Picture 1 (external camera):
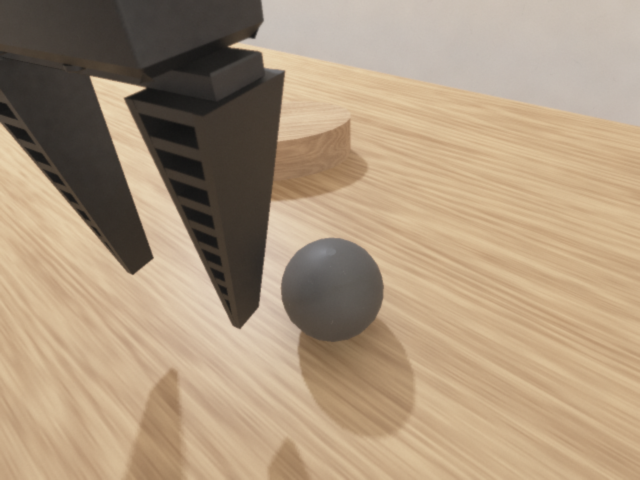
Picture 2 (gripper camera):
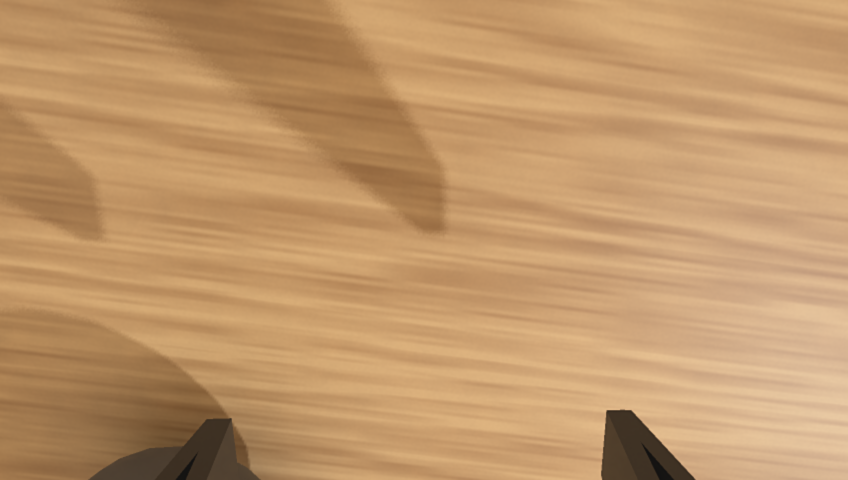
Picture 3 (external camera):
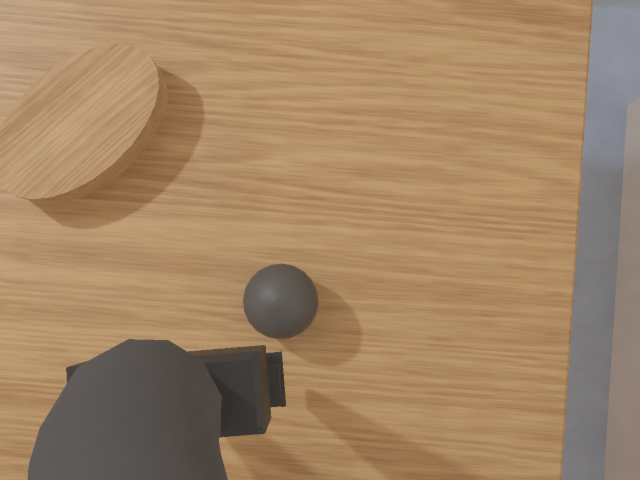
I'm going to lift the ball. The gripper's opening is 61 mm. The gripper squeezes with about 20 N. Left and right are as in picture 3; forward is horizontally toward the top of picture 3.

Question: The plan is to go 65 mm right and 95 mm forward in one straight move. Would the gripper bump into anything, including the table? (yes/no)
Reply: yes
